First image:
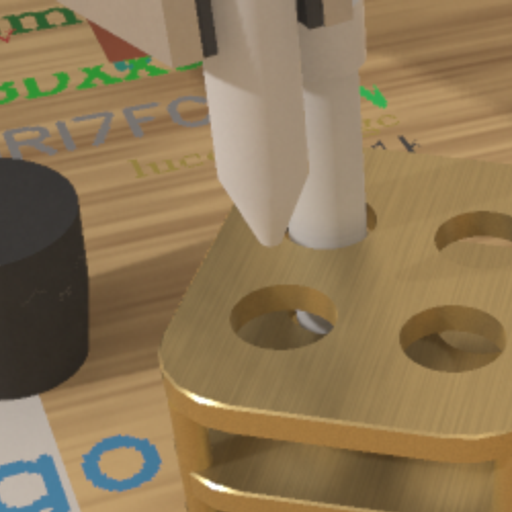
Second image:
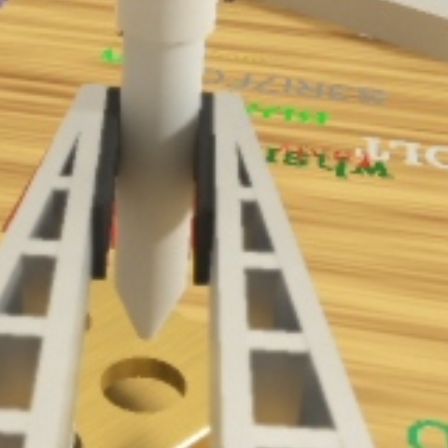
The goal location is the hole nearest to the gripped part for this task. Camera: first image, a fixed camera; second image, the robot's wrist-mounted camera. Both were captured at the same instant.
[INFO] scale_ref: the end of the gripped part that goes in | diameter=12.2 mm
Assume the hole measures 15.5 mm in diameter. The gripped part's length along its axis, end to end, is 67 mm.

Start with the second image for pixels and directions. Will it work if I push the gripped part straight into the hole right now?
No. Move the gripped part 1.6 mm away from the viewer. Then push it straight in.

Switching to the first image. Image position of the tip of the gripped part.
(270,240)

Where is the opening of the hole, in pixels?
(283,316)

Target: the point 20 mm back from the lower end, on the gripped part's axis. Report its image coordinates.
(257,110)

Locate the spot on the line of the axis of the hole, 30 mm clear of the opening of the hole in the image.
(264,131)

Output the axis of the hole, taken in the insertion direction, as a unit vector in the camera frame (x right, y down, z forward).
[-0.03, 0.69, 0.72]

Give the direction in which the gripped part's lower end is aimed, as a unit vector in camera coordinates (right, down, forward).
[-0.03, 0.69, 0.72]

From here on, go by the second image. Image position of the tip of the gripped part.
(146,334)

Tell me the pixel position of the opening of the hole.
(143,384)

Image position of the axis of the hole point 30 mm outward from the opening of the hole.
(151,242)

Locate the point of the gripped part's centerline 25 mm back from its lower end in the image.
(153,210)

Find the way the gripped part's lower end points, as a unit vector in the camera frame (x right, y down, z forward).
[-0.04, 0.86, 0.50]

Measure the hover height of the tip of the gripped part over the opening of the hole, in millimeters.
12.2 mm

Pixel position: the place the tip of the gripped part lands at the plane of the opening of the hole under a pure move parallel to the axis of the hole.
(143,389)

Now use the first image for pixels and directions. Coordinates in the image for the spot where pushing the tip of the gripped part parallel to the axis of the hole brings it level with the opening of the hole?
(278,310)
